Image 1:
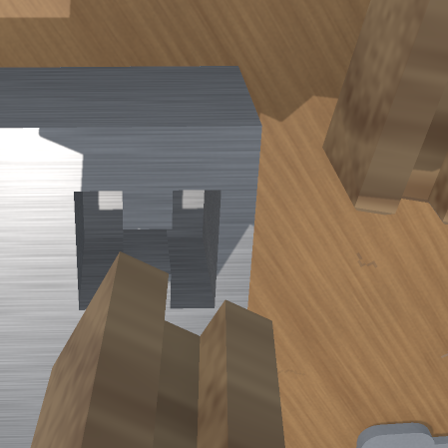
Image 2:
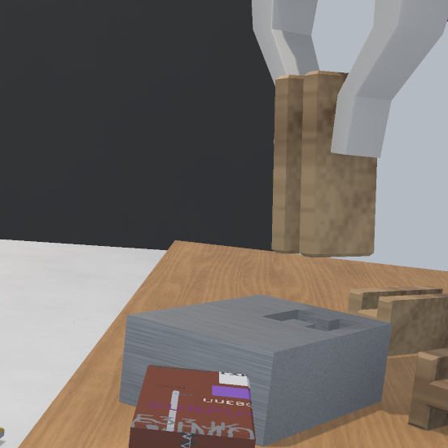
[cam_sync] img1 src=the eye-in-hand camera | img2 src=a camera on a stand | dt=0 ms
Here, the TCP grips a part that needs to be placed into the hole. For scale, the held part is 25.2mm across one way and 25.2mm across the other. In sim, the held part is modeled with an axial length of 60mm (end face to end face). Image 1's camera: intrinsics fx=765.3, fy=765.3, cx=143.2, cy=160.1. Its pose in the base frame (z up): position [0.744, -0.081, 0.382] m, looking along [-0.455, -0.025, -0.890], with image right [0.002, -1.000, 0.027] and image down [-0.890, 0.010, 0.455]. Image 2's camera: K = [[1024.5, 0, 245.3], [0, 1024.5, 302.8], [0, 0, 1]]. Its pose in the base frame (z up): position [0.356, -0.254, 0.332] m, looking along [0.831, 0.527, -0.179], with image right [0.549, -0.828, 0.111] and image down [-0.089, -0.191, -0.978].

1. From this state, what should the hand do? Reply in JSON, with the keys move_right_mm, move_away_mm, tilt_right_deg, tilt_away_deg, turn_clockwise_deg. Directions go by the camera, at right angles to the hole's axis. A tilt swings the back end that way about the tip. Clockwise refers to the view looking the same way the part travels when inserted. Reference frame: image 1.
{"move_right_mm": -1.1, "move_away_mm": -0.5, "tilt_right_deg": 6, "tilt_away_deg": 0, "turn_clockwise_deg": -26}
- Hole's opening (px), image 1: [147, 252]
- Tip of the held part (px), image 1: [159, 339]
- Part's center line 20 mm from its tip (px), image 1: [149, 439]
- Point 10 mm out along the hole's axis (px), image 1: [149, 285]
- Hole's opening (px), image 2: [311, 319]
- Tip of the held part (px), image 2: [322, 254]
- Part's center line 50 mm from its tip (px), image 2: [326, 106]
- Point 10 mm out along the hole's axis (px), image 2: [315, 291]
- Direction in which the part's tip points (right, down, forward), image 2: [-0.02, 0.99, 0.12]
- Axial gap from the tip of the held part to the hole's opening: 23.4 mm
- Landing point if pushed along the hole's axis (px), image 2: [313, 320]
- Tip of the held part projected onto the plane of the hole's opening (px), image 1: [153, 254]
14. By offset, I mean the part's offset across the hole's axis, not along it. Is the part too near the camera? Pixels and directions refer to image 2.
Yes
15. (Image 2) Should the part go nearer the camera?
No
